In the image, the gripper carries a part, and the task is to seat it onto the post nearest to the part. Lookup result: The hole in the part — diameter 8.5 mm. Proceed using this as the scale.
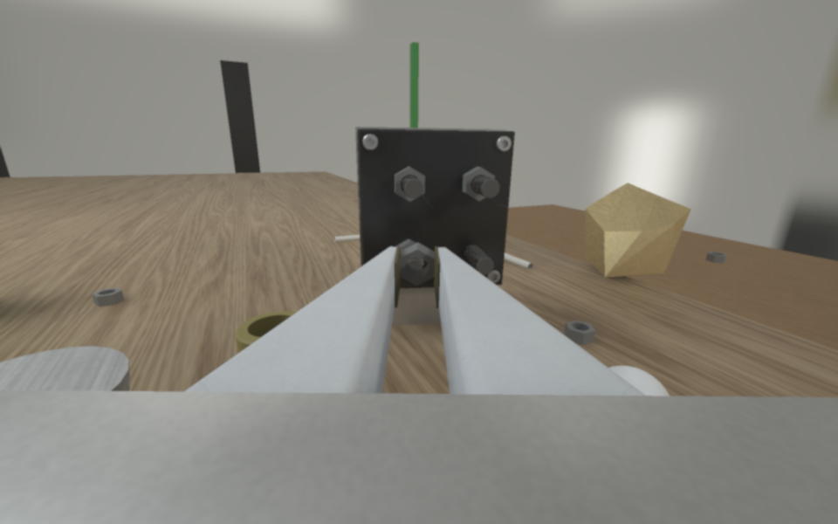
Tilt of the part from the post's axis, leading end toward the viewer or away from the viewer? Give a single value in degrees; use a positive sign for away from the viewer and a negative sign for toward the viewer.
-4.0
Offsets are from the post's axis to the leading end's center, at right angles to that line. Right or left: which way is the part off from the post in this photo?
It's off to the right.
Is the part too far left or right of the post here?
right
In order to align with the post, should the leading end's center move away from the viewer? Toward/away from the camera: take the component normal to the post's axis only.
yes
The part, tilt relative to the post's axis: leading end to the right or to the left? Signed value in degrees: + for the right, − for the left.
10.9
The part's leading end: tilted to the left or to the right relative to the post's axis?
right
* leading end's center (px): (417, 260)
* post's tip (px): (413, 268)
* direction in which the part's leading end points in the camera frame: [0.04, -0.42, 0.91]
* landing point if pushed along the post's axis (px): (414, 250)
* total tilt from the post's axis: 11.7 degrees
